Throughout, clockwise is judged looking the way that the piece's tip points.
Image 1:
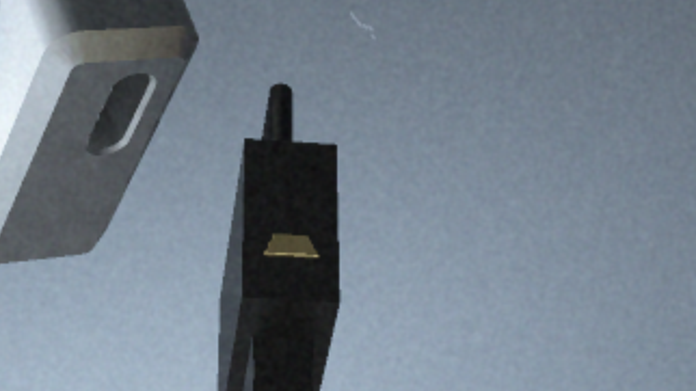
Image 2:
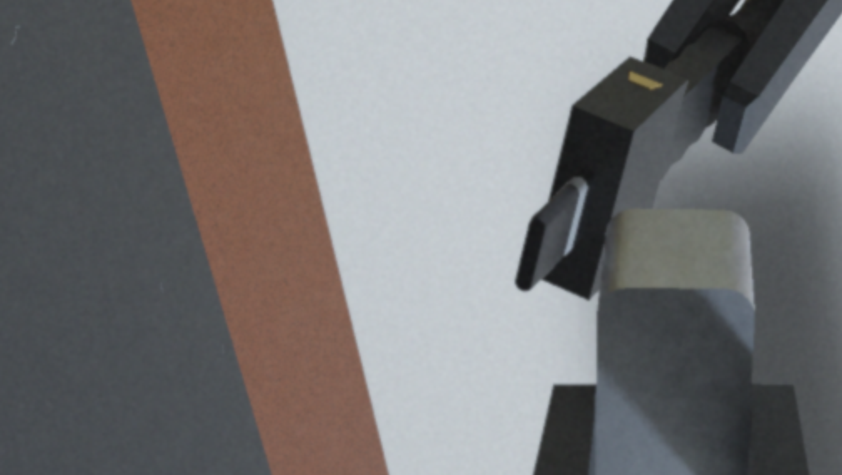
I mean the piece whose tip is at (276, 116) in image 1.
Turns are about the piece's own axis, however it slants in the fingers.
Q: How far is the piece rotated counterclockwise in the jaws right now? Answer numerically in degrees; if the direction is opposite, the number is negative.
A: -6
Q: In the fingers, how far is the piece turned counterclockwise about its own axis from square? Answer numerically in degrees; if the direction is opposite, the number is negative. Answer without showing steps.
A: -6
